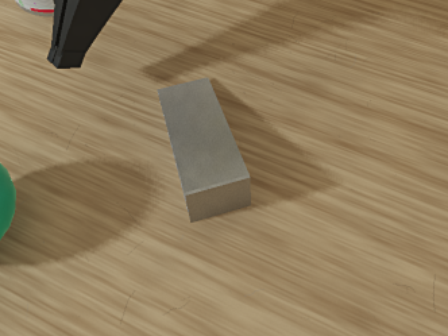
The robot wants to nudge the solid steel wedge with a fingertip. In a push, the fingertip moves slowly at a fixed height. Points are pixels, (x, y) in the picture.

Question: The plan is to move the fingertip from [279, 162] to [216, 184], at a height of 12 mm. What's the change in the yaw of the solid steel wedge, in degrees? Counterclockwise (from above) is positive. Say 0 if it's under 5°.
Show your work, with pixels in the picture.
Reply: In the picture, it goes mostly left.
The center of mass is at [204, 152].
The push's line passes below the center of mass.
Pushing left, below the center of mass, turns it clockwise.
Answer: -24
